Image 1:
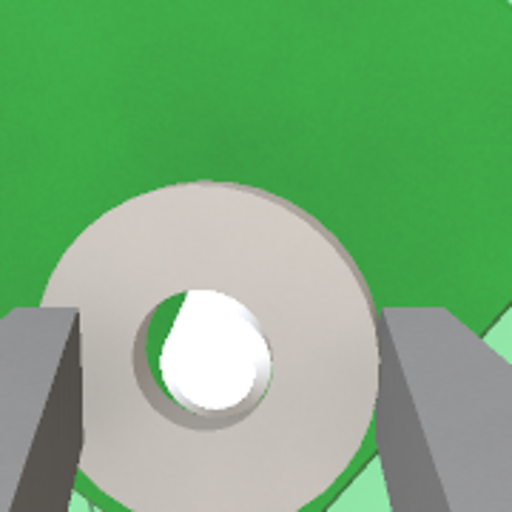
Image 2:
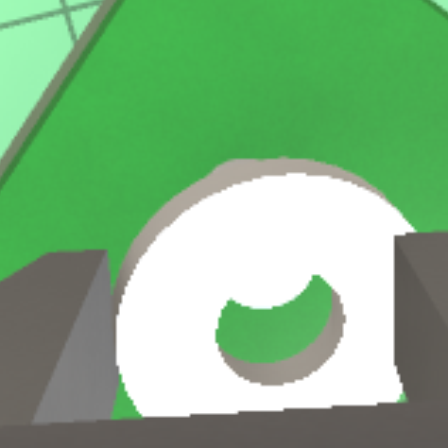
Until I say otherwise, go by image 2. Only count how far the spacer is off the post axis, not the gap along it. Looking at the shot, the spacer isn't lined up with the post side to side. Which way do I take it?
Right
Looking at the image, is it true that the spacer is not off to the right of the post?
Yes
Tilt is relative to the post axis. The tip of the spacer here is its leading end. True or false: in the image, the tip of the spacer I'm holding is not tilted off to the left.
False
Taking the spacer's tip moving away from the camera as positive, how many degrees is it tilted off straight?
-7°
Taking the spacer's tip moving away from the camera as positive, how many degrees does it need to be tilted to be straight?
7°
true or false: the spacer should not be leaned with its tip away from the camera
false
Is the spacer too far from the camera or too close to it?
Too far from the camera, by 4.1 mm.
